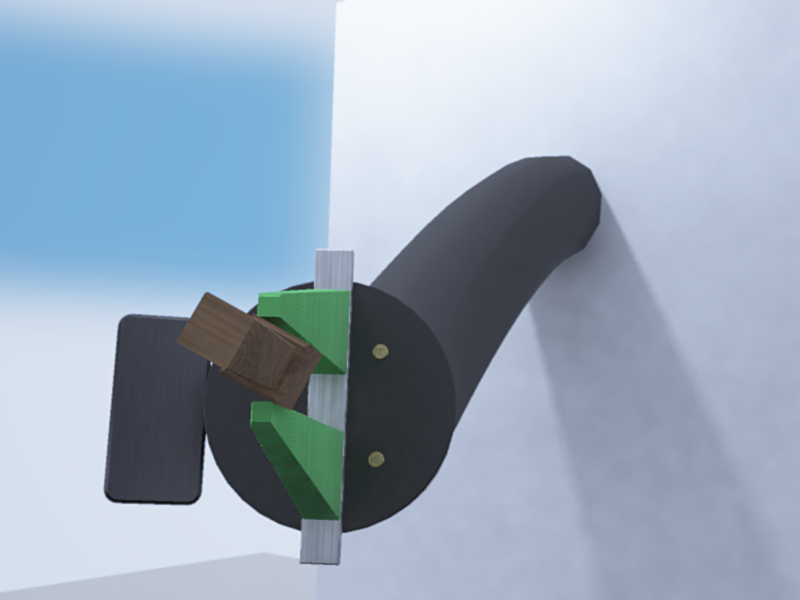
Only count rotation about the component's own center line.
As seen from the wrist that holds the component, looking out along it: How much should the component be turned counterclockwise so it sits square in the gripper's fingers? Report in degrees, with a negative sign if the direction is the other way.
-27
